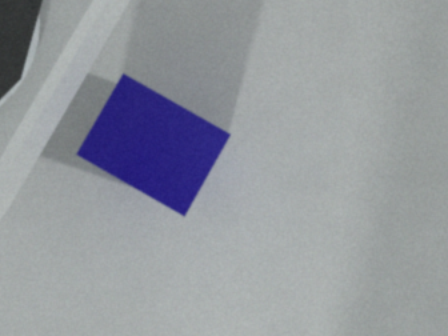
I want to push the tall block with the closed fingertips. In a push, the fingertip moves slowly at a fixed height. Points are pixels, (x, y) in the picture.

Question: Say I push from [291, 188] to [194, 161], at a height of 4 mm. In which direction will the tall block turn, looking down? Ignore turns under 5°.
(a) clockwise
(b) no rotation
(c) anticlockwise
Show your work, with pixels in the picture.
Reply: In the picture, it goes mostly left.
The center of mass is at [159, 147]. Projected to the push's height, it's at [163, 148].
The push's line passes through the center of mass.
Pushing left, through the center of mass, slides it with almost no turn.
Answer: b
